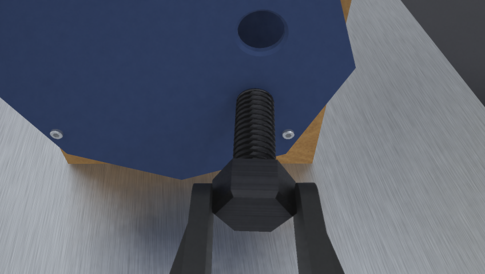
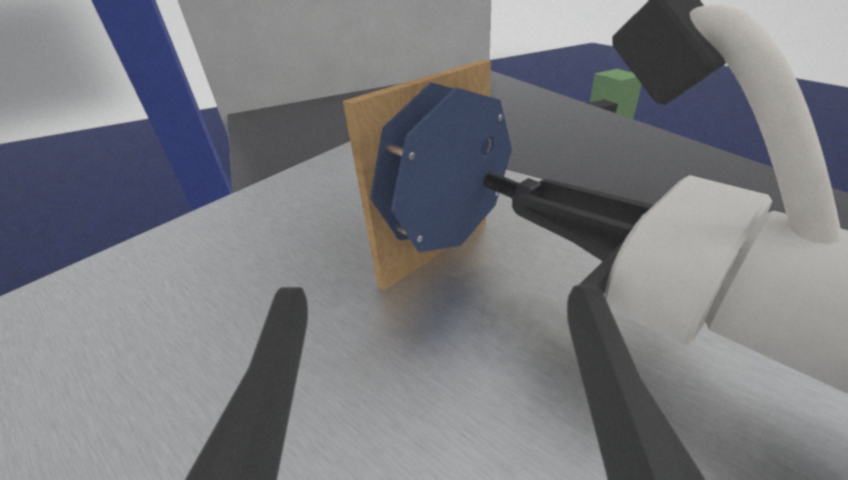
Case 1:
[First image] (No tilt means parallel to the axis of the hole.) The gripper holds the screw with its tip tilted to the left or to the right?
The tip is tilted to the right.
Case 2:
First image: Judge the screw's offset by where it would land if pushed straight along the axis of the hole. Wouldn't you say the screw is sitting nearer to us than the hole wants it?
No
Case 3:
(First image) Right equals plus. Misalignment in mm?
-2.8 mm
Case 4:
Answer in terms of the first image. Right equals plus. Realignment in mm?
2.8 mm
